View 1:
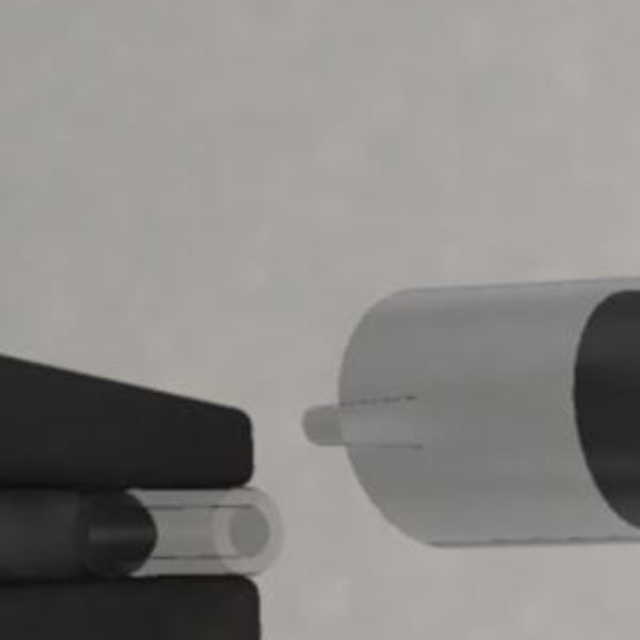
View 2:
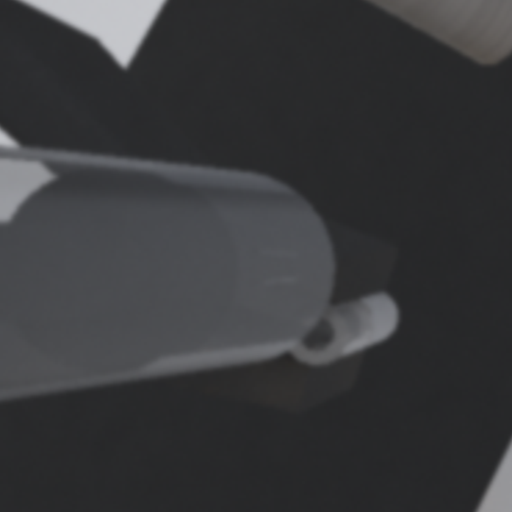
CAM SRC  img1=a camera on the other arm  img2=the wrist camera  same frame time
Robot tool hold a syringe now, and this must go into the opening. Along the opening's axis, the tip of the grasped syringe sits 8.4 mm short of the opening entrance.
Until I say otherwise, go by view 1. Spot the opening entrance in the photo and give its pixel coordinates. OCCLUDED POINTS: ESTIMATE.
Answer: [249, 531]

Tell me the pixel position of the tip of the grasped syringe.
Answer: [319, 425]

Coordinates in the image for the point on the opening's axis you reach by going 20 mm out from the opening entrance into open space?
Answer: [477, 528]

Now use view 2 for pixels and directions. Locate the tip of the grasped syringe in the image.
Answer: [291, 266]

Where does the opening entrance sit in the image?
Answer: [315, 334]

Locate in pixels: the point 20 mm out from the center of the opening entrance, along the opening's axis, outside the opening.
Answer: [256, 354]

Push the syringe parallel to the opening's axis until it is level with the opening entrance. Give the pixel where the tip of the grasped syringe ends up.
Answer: [315, 262]

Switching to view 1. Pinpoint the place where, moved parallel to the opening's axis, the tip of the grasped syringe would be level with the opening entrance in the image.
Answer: [219, 426]

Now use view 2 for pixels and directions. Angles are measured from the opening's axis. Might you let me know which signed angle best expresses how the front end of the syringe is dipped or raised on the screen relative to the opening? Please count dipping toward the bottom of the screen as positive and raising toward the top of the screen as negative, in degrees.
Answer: +6°

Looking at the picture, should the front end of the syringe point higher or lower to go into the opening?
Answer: higher

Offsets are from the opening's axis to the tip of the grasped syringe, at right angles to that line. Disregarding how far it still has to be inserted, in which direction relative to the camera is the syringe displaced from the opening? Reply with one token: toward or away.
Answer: toward

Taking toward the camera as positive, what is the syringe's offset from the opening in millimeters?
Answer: 2.9 mm

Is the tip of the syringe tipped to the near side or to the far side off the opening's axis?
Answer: Near side

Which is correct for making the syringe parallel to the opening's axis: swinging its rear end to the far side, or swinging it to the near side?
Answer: Near side

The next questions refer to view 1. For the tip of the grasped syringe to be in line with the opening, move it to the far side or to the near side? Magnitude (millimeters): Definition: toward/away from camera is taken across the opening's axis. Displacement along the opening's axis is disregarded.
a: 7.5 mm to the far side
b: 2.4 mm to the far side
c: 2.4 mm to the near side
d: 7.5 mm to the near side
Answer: b

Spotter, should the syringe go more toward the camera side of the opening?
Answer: No
